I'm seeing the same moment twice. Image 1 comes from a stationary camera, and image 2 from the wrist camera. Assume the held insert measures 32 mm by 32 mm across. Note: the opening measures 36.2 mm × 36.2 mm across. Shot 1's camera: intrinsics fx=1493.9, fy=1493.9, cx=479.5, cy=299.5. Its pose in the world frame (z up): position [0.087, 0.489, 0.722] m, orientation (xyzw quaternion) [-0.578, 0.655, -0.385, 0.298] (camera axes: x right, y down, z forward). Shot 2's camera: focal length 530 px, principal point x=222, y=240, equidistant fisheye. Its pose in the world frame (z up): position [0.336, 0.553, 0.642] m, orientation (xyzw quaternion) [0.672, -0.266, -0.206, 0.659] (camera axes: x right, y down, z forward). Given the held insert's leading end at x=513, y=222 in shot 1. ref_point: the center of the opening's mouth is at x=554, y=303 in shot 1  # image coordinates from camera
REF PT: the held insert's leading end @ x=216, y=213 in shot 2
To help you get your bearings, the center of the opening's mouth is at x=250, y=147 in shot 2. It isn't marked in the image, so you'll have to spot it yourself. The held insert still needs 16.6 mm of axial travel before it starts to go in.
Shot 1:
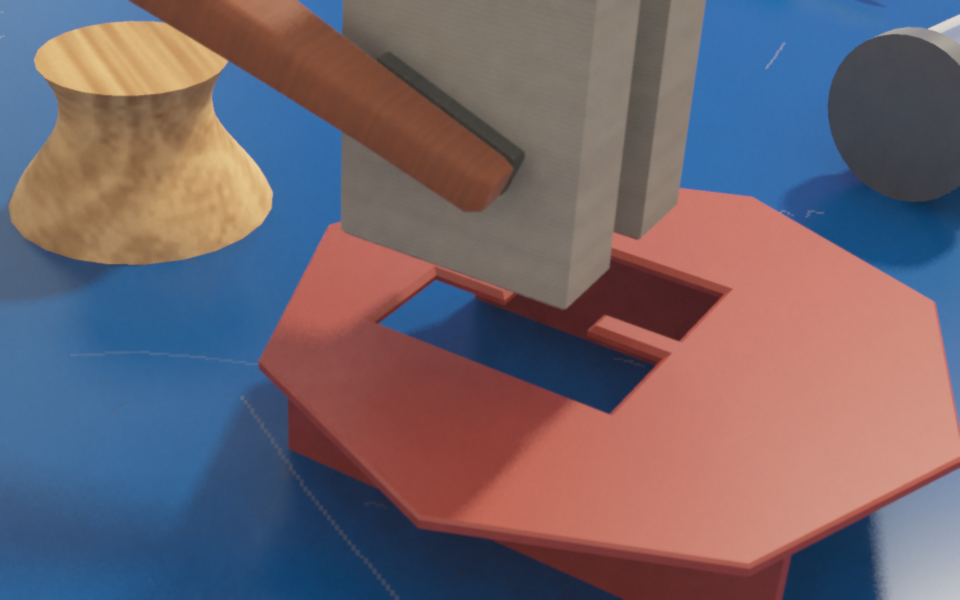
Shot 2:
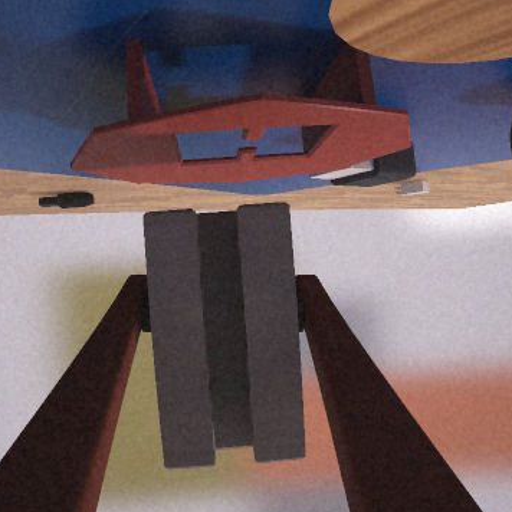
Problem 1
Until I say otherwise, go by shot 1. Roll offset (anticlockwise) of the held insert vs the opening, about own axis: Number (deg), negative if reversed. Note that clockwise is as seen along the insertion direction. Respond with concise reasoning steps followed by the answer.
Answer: Across its leading end, its midline runs from x=414, y=189 to x=618, y=256
Matched to the opening, that would run from x=415, y=188 to x=617, y=257
So it's rolled about 1° anticlockwise
Answer: +1

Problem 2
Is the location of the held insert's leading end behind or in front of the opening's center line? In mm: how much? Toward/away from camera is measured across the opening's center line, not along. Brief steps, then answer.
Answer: Shot 1: leading end at x=513, y=222, opening at x=554, y=303
Shot 2: leading end at x=216, y=213, opening at x=250, y=147
Let g be the gap along the axis, d the offset away from shot 1's camera, and s the offset to the right in shot 1
s ≈ -6.4 mm
In shot 1 it looks 10.0 mm out along the axis: 0.85 g + 0.52 d + 0.01 s = 10.0
In shot 2 it looks -9.6 mm across the axis (right is positive): 0.93 d + 0.37 s = -9.6
Solving: g = 16.6 mm, d = -7.8 mm
Answer: 7.8 mm in front

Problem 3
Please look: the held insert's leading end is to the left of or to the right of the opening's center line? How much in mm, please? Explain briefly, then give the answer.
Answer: Leading end at x=513, y=222, opening at x=554, y=303
Gap along the axis ≈ 16.6 mm
Pushed straight in, it lands at x=505, y=329
Its miss has a component of 46.6 px to the left
Scale that way ≈ 7.26 px/mm
Offset = 46.6 / 7.26 = 6.4 mm
Answer: 6.4 mm left
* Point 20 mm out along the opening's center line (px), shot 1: x=566, y=175
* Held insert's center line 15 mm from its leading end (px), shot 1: x=521, y=116
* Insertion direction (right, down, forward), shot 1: [-0.05, 0.85, 0.53]
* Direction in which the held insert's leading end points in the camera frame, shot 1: [-0.05, 0.85, 0.53]
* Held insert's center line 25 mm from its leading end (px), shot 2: x=223, y=314
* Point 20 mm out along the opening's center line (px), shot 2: x=256, y=225
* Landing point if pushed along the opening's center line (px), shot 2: x=211, y=147
